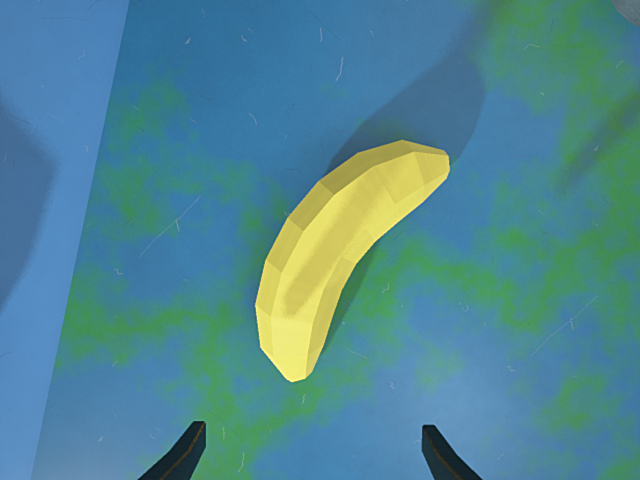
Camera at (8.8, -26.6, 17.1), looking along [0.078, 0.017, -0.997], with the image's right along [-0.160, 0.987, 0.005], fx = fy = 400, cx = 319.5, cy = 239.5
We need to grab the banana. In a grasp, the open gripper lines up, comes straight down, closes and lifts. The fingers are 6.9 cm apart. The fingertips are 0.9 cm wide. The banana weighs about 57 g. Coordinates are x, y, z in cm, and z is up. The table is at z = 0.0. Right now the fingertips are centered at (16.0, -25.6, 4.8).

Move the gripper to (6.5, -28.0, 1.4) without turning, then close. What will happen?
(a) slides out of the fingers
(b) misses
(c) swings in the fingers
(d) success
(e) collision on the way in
e

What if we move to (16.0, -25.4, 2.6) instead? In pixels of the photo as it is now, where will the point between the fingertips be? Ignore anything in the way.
(320, 404)

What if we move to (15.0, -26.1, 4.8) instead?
(302, 403)

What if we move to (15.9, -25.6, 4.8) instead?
(314, 431)

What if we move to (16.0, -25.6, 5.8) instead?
(313, 454)
